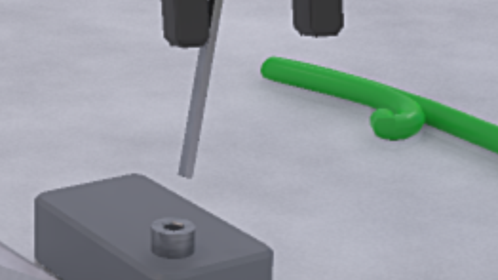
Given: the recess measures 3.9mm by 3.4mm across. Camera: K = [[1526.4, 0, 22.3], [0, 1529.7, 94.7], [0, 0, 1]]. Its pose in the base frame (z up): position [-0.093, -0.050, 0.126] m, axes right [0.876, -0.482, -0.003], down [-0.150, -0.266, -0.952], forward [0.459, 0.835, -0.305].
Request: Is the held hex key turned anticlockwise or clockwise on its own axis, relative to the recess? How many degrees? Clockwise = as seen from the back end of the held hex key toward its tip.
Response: Hard to tell from this view: somewhere between 32° clockwise and 20° anticlockwise. A closer look or another angle would help.
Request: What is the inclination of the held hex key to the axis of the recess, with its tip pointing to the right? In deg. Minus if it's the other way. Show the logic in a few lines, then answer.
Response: Tip at (185, 175)
30 mm back along its center line: (213, 12)
If it were straight, that would be at (190, 13)
The difference has a component of 23.0 px to the right
At about 5.76 px/mm, that's 23.0 / 5.76 = 4.0 mm
Its back end leans asin(4.0 / 30) = 8° that way, so its tip points to the left
Answer: -8
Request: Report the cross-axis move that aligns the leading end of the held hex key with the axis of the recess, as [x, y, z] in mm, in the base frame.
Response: [-2.6, -0.4, 0.0]
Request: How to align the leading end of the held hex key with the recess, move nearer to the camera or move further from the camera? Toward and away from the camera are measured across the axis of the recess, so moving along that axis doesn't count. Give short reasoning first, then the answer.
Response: Tip at (185, 175), recess at (173, 226)
Gap along the axis ≈ 9.1 mm
Pushed straight in, it lands at (183, 222)
Its miss has a component of 3.8 px further from the camera
Scale that way ≈ 2.12 px/mm
Offset = 3.8 / 2.12 = 1.8 mm
Answer: Nearer
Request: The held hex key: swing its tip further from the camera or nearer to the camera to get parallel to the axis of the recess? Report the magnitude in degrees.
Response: 5° further
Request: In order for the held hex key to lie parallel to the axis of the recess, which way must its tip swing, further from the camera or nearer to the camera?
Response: Further
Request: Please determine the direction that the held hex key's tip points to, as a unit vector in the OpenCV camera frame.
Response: [-0.14, 0.96, 0.23]
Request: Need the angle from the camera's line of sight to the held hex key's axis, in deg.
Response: 75
